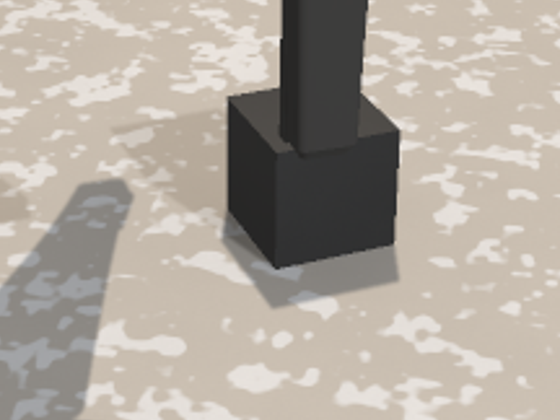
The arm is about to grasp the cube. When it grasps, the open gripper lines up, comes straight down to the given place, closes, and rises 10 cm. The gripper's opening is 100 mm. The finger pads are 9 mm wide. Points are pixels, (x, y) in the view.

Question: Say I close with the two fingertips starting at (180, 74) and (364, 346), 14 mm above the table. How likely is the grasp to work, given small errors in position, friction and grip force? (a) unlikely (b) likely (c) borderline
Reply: c
